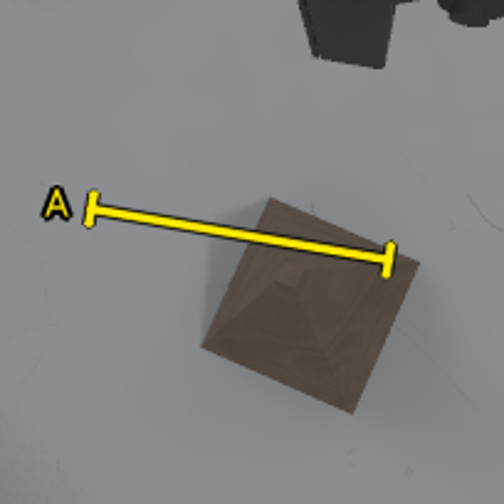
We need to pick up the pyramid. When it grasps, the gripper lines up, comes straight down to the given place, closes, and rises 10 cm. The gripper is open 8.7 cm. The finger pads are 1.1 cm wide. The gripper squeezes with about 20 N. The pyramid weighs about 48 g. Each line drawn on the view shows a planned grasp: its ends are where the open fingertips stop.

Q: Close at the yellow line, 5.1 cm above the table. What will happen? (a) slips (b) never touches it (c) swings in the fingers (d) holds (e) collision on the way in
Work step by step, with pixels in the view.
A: Open fingertips: [91, 209] and [388, 259]
Way in: clear.
The fingers overlap it by 1.6 cm from their tips.
Width at the pads: 2.0 cm
Once gripped, the pads press on it about 20° from head-on.
Weight: about 48 g
Center of mass: [305, 297], 0.8 cm horizontally from the middle of where it's gripped
The pads can hold that.
Answer: d
